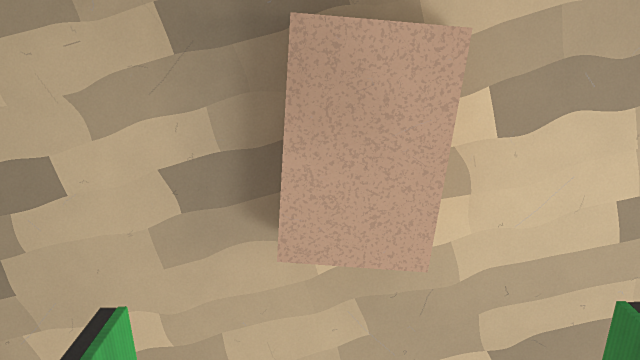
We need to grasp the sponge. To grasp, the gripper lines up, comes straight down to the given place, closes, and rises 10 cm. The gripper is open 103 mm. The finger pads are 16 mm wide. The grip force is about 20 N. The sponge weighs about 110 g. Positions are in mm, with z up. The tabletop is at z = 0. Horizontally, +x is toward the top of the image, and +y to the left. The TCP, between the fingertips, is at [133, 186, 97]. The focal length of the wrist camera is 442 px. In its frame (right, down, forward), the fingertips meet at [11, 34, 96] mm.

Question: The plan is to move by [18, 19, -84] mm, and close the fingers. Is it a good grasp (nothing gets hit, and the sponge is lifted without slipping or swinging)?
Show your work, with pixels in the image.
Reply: Open fingertips: [164, 152] and [431, 149]
Their height above the table: 12 mm
Way in: a finger hits the sponge at [446, 137].
Answer: No
